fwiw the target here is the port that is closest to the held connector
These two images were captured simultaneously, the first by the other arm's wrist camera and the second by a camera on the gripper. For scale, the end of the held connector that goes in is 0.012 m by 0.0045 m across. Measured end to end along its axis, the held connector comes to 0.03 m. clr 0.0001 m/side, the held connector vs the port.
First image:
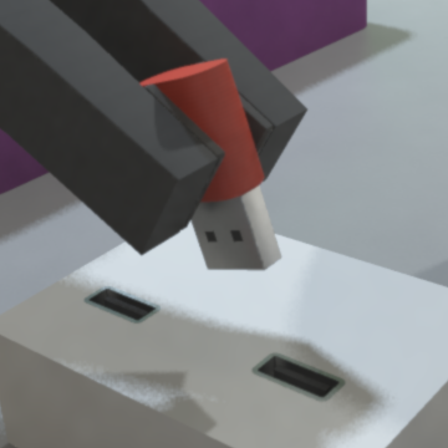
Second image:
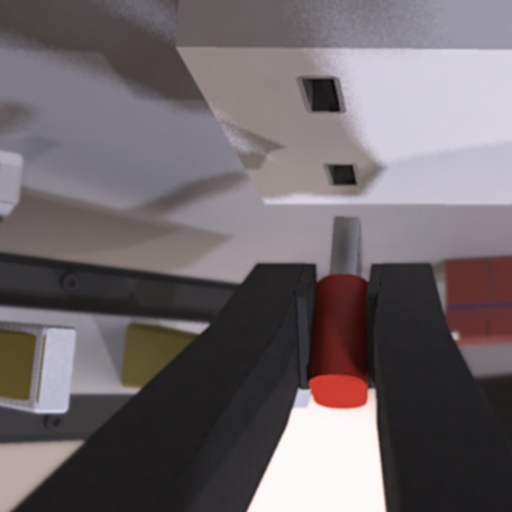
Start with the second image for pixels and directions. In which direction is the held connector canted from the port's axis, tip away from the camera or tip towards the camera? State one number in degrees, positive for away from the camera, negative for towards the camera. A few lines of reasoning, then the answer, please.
If it were straight, the held connector would be seen about 75° from end-on
It's seen about 58° from end-on
Its tail end leans 75 - 58 = 17° towards the camera, so its tip points away from the camera
Answer: 17
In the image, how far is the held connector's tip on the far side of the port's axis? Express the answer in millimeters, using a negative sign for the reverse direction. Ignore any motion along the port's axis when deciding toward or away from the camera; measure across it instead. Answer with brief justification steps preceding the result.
The second image: tip at (349, 234), port at (342, 175)
The first image: tip at (244, 264), port at (297, 376)
Let g be the gap along the axis, d the offset away from the second image's camera, and s the offset to the right in the second image
s ≈ 1.4 mm
In the second image it looks 10.5 mm out along the axis: 0.95 g + 0.32 d = 10.5
In the first image it looks -7.4 mm across the axis (right is positive): 0.75 d + 0.66 s = -7.4
Solving: g = 14.8 mm, d = -11.1 mm
Answer: -11.1
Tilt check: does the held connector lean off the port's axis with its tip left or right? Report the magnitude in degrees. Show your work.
Tip at (349, 234)
30 mm back along its center line: (339, 391)
If it were straight, that would be at (345, 404)
The difference has a component of 7.0 px left
At about 6.09 px/mm, that's 7.0 / 6.09 = 1.1 mm
Its tail end leans asin(1.1 / 30) = 2° that way, so its tip points right
Answer: Right, 2°
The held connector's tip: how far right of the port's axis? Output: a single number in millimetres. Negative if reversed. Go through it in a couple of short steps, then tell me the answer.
Tip at (349, 234), port at (342, 175)
Gap along the axis ≈ 14.9 mm
Pushed straight in, it lands at (350, 155)
Its miss has a component of 7.4 px right
Scale that way ≈ 5.37 px/mm
Offset = 7.4 / 5.37 = 1.4 mm
Answer: 1.4
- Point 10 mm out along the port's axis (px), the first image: (295, 320)
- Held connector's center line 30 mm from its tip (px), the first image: (181, 73)
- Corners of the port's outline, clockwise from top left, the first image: (256, 370), (274, 355), (340, 382), (323, 398)
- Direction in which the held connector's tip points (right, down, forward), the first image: [0.30, 0.91, 0.29]
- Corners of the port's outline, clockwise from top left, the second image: (327, 164), (352, 164), (357, 185), (333, 185)
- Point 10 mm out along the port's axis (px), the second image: (341, 224)
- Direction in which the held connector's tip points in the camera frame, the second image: [0.00, -0.86, 0.51]
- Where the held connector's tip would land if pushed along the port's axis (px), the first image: (249, 345)
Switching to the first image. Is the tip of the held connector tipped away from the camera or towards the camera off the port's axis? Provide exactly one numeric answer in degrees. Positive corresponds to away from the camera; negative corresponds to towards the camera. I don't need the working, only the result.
-10
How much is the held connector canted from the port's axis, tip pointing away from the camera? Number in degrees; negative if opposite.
-10
